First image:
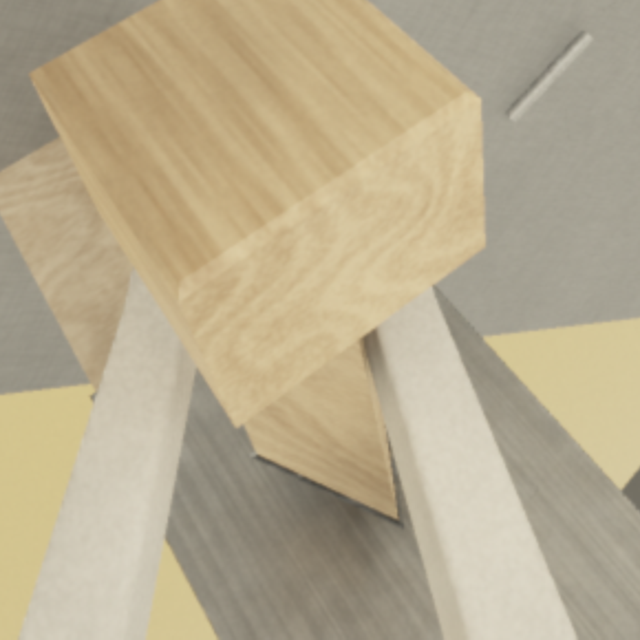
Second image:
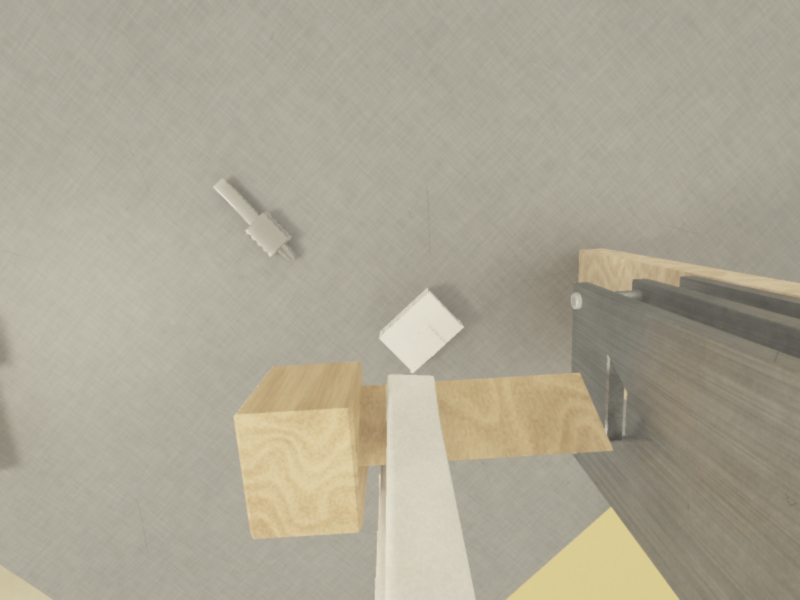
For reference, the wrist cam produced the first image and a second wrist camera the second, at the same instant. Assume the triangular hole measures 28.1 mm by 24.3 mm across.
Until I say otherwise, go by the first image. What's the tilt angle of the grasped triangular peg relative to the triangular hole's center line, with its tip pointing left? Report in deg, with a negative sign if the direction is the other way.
0

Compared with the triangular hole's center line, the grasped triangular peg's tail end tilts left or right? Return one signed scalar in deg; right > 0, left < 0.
0

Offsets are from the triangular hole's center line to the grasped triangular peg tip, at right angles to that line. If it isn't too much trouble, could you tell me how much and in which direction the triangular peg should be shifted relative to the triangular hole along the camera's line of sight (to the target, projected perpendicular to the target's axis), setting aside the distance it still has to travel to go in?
4 mm away from the camera

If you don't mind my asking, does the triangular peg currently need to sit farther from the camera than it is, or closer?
farther

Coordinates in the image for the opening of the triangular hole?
x=343, y=444

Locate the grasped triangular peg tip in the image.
x=343, y=442

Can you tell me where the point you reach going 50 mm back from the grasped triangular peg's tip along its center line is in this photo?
x=300, y=295

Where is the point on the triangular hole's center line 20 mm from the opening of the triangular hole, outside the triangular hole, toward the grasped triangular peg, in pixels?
x=329, y=396

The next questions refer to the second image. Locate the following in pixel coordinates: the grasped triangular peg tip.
x=589, y=423

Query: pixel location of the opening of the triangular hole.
x=619, y=411

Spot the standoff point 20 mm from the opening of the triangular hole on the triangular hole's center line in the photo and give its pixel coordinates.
x=552, y=415

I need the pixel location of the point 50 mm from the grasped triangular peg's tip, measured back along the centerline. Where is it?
x=416, y=434

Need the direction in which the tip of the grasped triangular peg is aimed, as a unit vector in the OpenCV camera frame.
[1.00, -0.06, 0.01]

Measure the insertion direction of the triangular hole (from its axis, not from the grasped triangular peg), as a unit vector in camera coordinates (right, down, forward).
[1.00, -0.06, 0.01]

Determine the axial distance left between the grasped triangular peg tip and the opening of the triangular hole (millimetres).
11 mm

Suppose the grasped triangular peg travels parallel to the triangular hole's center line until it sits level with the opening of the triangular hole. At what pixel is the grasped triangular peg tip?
x=625, y=421

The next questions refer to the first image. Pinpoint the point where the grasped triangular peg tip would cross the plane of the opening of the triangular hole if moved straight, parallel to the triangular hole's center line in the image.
x=350, y=466

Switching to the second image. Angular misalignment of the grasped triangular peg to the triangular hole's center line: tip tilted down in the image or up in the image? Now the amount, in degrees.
0°
